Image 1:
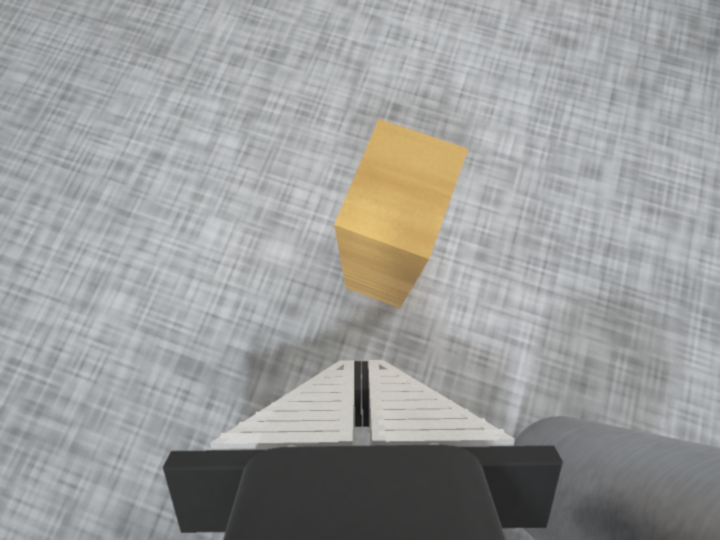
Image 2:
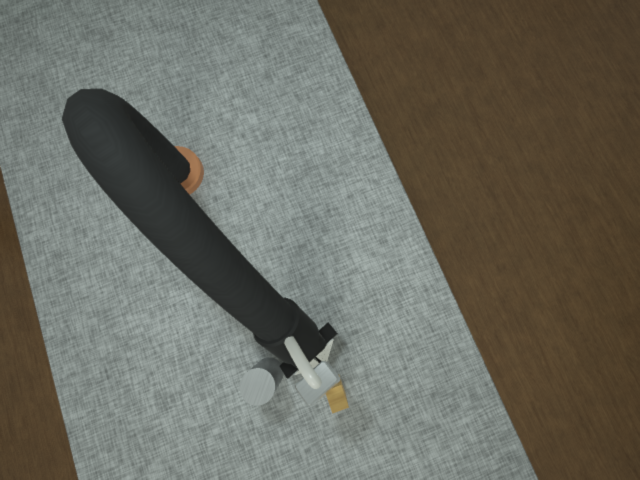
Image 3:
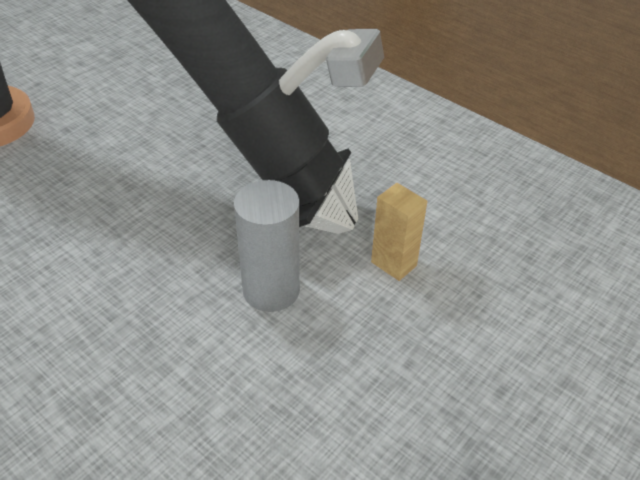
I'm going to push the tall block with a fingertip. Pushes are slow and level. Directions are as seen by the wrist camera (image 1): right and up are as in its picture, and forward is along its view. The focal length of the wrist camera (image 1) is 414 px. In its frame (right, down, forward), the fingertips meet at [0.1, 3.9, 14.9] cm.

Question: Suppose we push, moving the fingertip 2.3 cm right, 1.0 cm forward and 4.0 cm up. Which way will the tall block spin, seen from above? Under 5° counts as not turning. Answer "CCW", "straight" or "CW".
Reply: CCW

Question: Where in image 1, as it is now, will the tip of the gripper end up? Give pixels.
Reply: [420, 267]

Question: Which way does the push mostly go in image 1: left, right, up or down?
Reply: up

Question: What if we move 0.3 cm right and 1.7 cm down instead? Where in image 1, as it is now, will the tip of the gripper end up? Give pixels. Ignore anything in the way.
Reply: [369, 427]
